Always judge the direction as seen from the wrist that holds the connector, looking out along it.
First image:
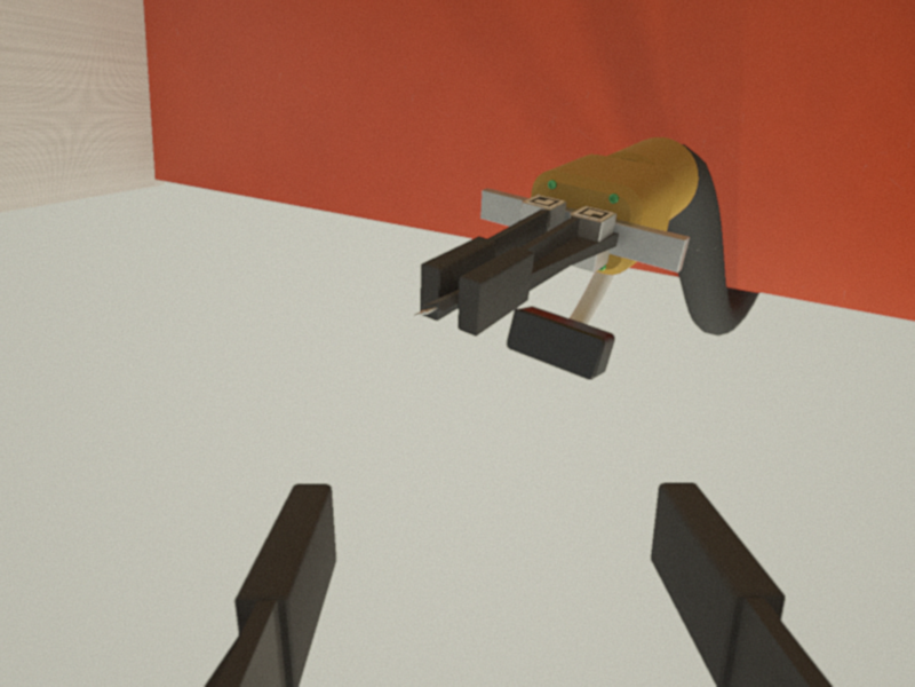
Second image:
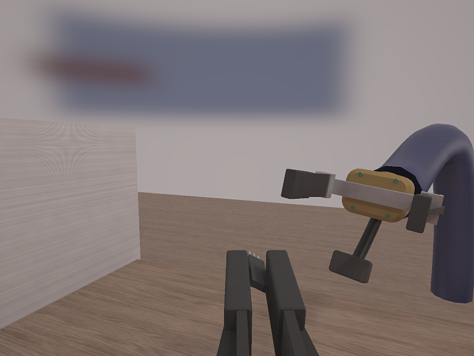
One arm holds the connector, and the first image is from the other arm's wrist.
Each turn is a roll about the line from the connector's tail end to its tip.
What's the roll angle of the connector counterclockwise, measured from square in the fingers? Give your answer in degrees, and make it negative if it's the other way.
-28
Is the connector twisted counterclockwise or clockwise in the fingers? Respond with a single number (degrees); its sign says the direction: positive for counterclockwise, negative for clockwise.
-28
